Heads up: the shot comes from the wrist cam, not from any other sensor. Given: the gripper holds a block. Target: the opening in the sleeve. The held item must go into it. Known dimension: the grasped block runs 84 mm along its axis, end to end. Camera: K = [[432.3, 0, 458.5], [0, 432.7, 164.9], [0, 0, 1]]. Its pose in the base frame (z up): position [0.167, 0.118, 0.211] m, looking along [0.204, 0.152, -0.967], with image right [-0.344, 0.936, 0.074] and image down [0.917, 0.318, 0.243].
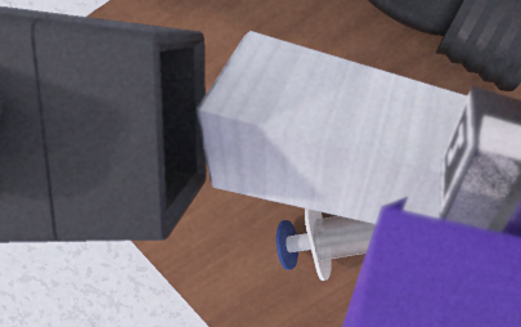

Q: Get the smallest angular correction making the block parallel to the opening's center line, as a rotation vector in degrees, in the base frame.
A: [-11, 0, 10]
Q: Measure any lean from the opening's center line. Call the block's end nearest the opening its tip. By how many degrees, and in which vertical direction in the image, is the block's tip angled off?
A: 11° up
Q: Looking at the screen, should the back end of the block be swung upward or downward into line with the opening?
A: upward
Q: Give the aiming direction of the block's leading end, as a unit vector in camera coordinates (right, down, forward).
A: [-0.95, -0.25, -0.21]
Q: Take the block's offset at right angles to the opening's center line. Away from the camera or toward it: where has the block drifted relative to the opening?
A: Away from it
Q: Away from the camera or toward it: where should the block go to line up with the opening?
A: Toward it
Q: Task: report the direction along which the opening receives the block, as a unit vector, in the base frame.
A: [0.22, -0.94, 0.25]
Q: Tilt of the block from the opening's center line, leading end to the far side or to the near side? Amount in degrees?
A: 9 degrees to the far side
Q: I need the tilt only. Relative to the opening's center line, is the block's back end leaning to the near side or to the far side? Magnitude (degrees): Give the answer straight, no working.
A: 9 degrees to the near side
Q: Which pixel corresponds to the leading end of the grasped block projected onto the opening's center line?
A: (217, 126)
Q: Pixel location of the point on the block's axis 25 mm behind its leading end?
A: (335, 137)
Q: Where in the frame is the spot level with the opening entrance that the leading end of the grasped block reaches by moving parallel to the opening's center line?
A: (200, 107)
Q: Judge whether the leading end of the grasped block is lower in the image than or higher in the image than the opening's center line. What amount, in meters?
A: 0.0039 m higher
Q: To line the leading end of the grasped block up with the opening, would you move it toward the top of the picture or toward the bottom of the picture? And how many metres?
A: 0.0039 m down
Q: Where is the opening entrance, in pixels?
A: (187, 124)
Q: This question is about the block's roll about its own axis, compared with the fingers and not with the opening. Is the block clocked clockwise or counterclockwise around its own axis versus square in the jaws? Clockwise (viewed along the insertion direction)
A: counterclockwise
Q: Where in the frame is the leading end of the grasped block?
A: (227, 109)
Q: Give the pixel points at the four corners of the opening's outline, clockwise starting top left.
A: (162, 53), (202, 47), (204, 171), (169, 219)
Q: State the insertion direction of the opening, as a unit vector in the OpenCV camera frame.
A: [-0.94, -0.04, -0.34]
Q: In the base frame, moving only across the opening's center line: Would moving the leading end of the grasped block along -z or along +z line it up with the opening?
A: +z
